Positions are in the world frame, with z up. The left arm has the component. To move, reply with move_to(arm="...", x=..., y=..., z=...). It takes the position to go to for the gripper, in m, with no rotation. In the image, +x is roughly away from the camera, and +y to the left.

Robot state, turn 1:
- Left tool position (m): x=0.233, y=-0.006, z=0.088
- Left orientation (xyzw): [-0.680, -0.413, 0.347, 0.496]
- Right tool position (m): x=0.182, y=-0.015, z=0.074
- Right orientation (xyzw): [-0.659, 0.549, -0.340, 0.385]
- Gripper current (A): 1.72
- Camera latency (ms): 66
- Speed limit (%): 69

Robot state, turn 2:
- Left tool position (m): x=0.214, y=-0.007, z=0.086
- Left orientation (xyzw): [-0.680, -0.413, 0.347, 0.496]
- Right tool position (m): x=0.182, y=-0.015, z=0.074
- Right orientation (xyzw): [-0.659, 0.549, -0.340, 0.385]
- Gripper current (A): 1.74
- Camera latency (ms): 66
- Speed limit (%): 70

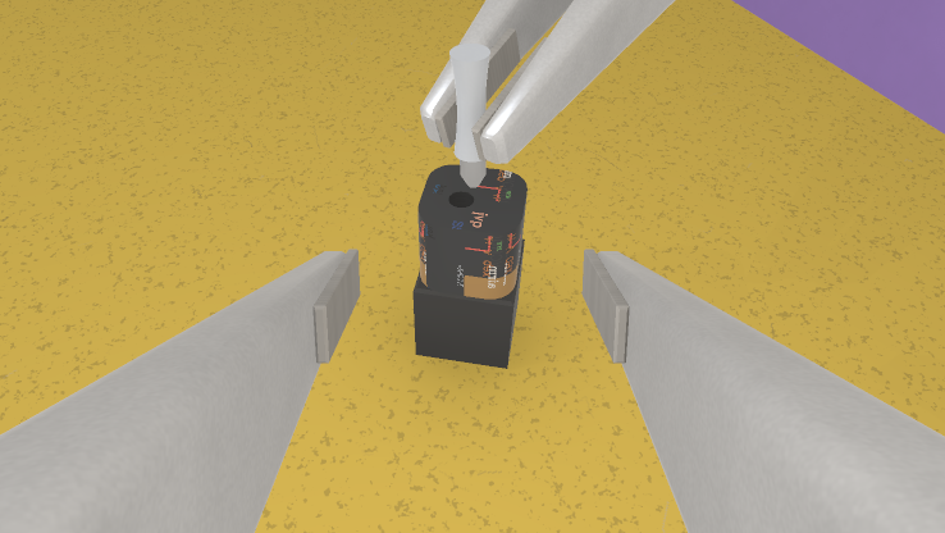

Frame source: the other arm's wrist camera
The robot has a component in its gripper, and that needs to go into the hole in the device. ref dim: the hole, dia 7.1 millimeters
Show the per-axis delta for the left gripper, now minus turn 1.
x=-0.019, y=-0.001, z=-0.002
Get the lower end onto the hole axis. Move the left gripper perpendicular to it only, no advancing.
move_to(arm="left", x=0.219, y=-0.003, z=0.086)
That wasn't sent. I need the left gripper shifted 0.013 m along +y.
move_to(arm="left", x=0.214, y=0.006, z=0.086)
